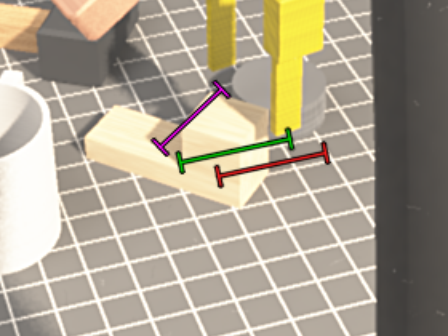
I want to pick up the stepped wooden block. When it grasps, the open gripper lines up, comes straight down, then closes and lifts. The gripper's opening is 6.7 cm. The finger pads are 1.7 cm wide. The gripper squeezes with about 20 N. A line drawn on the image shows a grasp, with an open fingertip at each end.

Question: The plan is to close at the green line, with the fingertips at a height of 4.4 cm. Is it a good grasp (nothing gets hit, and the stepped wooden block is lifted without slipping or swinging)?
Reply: No.
